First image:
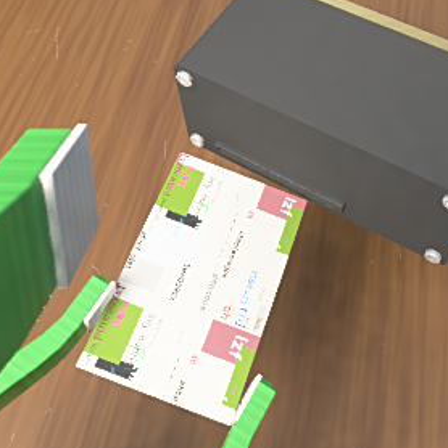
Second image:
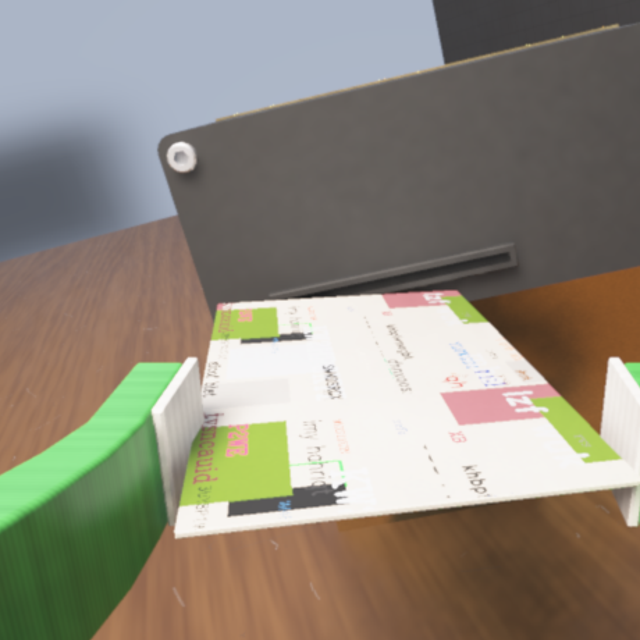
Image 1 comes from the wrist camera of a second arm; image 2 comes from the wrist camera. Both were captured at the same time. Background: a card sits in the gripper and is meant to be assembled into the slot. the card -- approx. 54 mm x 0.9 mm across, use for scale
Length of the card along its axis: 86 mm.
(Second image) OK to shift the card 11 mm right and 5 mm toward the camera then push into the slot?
No. Tilt the card's back end 11° left and 4° away from the camera, pivoting on its tip. Twist it 12° counterclockwise, as seen from its back end. Then make that move, and push it straight in.
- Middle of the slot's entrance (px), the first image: (276, 178)
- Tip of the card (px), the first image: (243, 176)
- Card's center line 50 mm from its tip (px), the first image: (195, 293)
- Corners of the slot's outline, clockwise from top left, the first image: (217, 147), (338, 207), (338, 210), (218, 151)
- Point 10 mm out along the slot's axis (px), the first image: (263, 197)
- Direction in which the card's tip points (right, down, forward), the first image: [0.29, -0.76, 0.58]
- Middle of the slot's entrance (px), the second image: (392, 281)
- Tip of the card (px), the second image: (340, 298)
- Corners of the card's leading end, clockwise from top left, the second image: (224, 303), (450, 290), (450, 294), (225, 307)
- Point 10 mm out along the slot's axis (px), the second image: (390, 294)
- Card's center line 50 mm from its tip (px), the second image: (374, 384)
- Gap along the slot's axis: 6 mm
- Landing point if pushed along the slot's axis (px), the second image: (343, 291)
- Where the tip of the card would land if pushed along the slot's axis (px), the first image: (251, 165)
